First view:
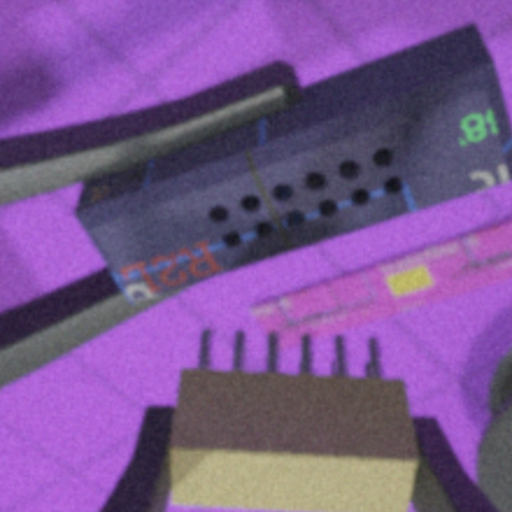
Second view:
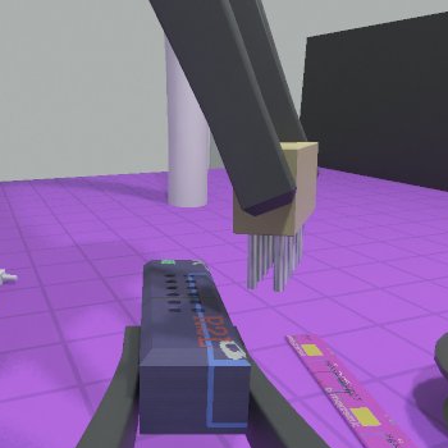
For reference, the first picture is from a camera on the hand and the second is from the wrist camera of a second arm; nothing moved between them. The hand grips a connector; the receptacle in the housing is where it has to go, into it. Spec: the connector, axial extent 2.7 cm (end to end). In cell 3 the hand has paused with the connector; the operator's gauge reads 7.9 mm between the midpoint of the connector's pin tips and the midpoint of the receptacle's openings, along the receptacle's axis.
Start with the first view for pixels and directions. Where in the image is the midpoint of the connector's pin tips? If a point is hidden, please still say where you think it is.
(288, 349)

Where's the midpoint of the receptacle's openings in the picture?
(305, 201)

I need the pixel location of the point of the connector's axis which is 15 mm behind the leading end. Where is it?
(290, 419)

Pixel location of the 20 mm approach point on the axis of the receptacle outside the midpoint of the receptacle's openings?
(310, 286)

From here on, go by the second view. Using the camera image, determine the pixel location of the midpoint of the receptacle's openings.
(182, 290)

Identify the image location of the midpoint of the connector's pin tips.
(277, 271)

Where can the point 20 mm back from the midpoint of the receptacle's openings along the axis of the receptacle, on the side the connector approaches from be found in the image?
(184, 208)

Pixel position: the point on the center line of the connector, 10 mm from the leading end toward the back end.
(278, 226)

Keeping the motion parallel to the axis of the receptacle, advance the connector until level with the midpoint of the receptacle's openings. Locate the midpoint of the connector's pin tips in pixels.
(274, 305)

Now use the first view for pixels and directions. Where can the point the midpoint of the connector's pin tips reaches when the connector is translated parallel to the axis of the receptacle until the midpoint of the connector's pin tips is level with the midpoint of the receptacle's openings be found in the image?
(287, 315)

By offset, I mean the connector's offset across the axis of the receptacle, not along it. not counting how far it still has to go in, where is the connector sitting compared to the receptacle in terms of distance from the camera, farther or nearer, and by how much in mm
farther, 22.1 mm

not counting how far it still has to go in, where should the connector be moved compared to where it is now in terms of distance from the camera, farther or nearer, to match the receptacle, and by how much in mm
nearer, 22.1 mm

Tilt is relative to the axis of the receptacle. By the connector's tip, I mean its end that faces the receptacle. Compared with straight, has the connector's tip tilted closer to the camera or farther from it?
Farther from the camera.

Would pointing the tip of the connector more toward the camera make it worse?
No

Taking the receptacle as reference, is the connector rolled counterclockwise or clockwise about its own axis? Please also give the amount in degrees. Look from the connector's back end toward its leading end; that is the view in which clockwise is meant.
25° clockwise

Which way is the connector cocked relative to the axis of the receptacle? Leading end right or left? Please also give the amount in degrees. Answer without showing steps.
0°

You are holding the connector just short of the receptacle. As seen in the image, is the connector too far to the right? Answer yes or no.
No

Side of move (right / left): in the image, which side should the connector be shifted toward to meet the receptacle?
Right

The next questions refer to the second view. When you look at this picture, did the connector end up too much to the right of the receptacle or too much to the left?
right
